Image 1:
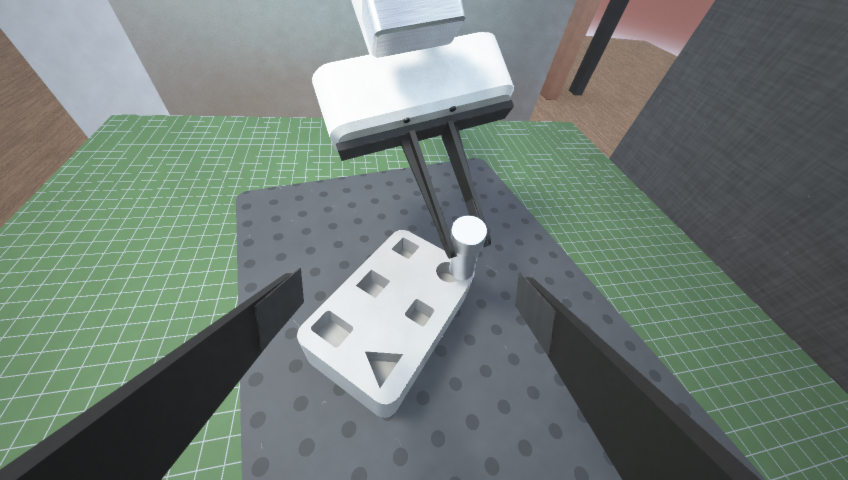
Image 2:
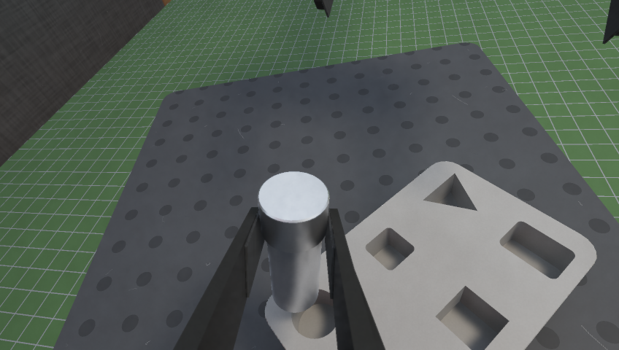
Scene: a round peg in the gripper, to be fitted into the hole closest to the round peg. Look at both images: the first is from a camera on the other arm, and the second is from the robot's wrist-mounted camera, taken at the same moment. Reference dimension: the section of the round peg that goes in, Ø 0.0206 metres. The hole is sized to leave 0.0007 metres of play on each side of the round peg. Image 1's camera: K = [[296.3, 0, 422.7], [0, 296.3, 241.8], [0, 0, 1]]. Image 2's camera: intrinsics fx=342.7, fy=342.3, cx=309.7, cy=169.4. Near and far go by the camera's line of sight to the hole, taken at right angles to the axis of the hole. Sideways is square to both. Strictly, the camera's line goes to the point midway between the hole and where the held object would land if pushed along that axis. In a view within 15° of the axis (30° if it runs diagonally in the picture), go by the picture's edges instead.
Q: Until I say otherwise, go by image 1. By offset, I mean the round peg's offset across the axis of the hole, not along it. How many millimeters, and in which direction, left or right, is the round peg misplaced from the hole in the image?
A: 9.8 mm, right
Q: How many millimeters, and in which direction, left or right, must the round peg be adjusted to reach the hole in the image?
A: 9.8 mm, left
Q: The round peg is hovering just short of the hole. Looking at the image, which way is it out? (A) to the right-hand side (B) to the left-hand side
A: A
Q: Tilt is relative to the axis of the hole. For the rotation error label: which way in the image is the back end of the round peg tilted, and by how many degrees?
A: Left, 4.1°
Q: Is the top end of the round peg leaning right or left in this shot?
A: Left.
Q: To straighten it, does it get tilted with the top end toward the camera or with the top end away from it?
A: Top away
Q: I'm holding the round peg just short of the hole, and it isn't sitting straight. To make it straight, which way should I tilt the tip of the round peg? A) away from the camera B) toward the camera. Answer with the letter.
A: B
